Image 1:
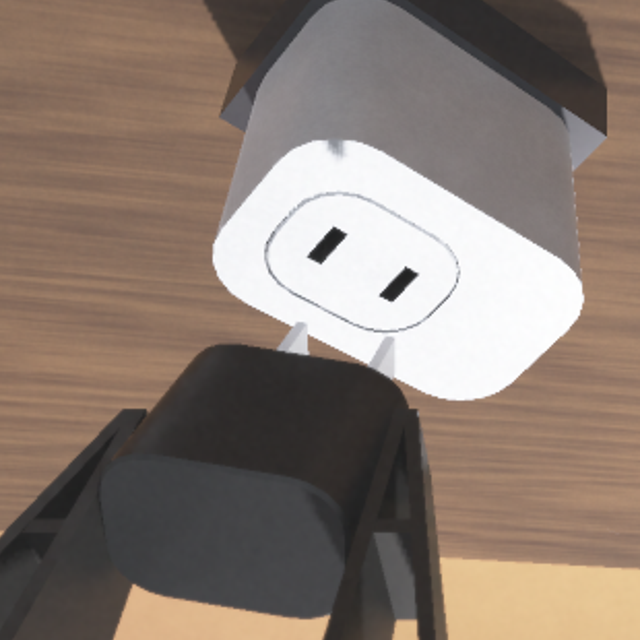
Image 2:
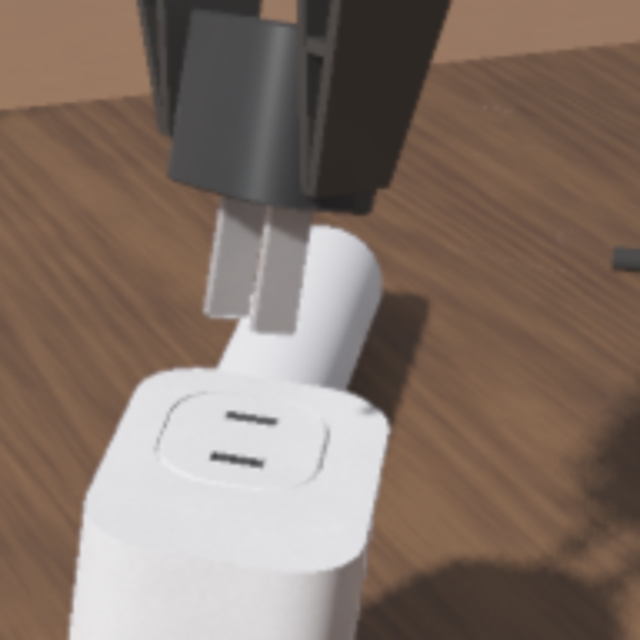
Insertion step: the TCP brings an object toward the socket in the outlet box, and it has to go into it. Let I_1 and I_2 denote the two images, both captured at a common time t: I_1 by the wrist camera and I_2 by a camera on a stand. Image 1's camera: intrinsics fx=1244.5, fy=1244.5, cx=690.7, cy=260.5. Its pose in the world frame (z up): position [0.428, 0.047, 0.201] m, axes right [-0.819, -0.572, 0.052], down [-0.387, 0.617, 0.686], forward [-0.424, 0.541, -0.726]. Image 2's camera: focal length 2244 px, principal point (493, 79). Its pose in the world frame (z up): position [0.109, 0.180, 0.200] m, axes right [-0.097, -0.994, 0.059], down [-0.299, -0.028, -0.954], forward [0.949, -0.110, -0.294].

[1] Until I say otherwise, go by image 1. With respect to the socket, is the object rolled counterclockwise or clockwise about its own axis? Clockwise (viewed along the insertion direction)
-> counterclockwise
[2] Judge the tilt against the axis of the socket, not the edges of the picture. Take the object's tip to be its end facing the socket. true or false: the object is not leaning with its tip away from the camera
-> false
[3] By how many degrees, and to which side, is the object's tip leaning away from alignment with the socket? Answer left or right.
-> 15 degrees, right
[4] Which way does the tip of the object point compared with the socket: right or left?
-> Right
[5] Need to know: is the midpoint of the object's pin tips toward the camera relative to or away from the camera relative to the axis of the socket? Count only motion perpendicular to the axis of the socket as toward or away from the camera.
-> away
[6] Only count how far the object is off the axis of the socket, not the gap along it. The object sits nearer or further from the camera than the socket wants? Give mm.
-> Further, 1.4 mm.
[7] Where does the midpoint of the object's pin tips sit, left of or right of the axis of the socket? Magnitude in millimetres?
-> left, 0.8 mm
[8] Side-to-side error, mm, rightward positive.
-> -0.8 mm
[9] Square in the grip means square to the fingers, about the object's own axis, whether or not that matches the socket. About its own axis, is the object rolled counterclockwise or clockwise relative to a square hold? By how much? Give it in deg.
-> clockwise, 7°
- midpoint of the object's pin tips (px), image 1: (347, 346)
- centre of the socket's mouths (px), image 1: (363, 265)
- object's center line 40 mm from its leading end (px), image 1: (228, 534)
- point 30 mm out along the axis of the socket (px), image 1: (344, 407)
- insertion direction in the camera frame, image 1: [-0.12, -0.63, 0.77]
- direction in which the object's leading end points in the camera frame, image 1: [0.10, -0.48, 0.87]
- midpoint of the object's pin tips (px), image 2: (248, 325)
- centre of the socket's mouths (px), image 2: (244, 438)
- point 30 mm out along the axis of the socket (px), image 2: (272, 237)
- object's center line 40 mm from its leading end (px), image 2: (292, 32)
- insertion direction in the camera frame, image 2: [-0.16, 0.94, 0.30]
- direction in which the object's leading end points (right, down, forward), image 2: [-0.15, 0.99, 0.02]
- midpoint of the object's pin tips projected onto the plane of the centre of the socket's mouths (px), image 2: (233, 436)
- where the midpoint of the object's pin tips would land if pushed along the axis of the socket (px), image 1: (357, 272)
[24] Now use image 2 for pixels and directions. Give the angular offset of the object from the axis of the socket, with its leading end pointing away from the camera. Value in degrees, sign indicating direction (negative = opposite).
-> -16
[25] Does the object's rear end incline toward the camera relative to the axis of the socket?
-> no
